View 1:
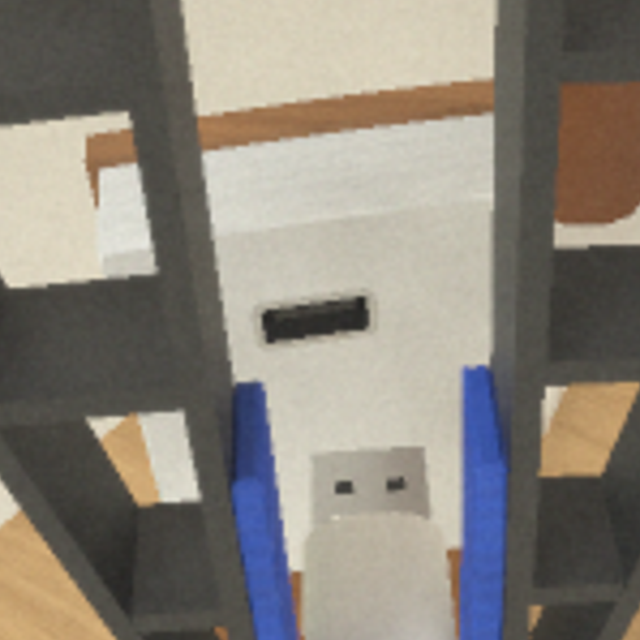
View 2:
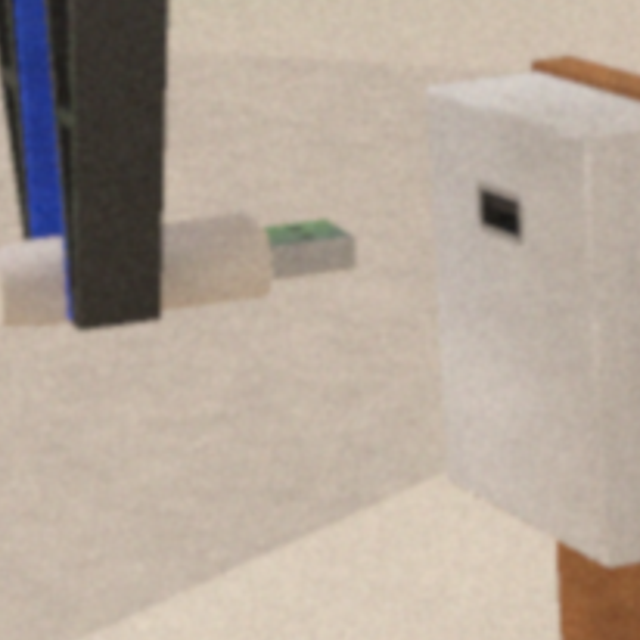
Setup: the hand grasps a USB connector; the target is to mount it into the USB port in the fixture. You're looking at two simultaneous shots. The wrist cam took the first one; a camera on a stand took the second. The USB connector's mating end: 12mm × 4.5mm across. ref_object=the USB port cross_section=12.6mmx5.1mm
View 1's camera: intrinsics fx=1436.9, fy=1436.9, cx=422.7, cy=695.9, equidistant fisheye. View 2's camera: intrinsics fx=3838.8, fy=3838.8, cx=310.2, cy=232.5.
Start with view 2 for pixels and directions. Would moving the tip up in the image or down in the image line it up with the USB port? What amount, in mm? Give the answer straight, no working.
Up, 1 mm
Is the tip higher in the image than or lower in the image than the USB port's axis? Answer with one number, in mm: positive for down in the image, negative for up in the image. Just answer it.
1
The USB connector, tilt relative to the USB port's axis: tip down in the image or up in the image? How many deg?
Down, 1°
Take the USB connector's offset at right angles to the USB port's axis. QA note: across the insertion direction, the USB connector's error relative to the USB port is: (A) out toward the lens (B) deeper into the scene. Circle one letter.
A
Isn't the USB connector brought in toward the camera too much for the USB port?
Yes
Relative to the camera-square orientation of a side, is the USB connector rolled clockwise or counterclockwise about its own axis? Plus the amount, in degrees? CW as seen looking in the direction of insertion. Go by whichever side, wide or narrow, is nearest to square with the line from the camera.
Clockwise, 15°
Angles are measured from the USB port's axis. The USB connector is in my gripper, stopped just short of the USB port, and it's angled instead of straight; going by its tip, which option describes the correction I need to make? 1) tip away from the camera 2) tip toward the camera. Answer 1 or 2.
1
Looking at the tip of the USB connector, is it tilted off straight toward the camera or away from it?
Toward
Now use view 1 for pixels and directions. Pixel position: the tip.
[368, 463]
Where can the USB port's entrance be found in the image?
[315, 319]
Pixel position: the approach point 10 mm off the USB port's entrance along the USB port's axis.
[324, 373]
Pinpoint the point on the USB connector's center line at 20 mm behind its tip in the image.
[377, 607]
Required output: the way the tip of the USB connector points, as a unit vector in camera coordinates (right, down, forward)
[-0.07, -0.80, 0.59]
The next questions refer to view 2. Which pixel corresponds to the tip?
[341, 243]
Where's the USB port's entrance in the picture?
[500, 212]
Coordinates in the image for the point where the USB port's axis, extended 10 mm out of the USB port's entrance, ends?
[434, 222]
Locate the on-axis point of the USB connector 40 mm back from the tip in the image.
[55, 281]
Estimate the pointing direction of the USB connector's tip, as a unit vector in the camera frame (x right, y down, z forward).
[0.95, -0.12, 0.29]
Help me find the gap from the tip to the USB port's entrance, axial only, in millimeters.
25 mm
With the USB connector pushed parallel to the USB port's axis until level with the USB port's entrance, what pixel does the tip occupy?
[509, 218]
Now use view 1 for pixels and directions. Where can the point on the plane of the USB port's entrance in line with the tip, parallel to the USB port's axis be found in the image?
[341, 317]
